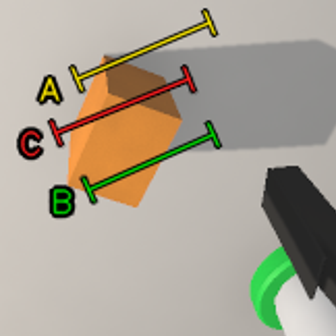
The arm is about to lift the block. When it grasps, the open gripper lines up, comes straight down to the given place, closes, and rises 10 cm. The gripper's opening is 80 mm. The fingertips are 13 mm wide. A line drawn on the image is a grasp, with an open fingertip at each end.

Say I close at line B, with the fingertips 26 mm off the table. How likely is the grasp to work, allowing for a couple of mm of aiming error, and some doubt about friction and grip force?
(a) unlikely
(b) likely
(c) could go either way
a
